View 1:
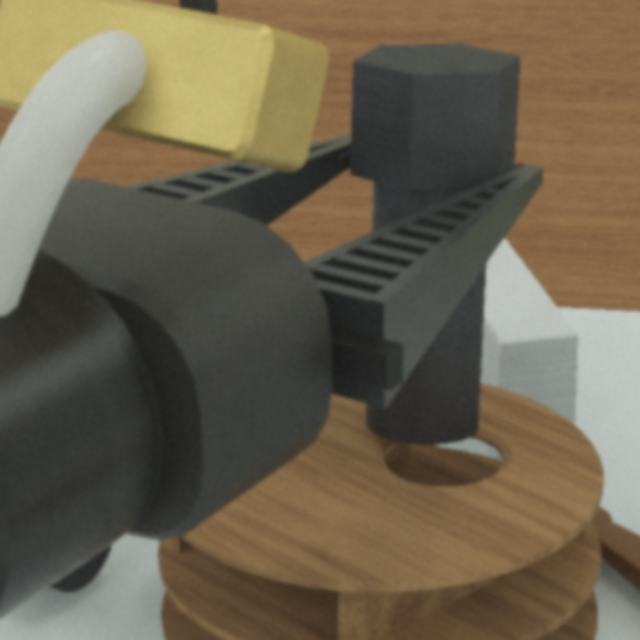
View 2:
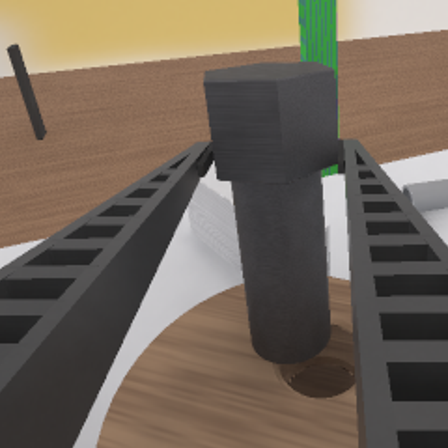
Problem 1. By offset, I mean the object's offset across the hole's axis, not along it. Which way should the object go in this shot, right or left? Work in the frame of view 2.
It should go right.

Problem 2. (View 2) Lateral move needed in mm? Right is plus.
10.5 mm

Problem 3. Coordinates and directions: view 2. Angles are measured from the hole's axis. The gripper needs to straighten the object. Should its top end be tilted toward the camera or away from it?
toward

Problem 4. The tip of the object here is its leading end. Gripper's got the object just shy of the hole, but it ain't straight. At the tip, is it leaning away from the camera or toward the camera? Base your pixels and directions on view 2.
Toward

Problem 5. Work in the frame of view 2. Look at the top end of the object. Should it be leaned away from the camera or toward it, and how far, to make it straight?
Toward the camera, 7 degrees

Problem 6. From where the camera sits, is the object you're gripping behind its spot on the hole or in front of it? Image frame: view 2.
Behind

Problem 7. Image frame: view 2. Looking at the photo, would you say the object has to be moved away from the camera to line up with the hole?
No

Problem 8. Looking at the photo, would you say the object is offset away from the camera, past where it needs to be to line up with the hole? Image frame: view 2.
Yes
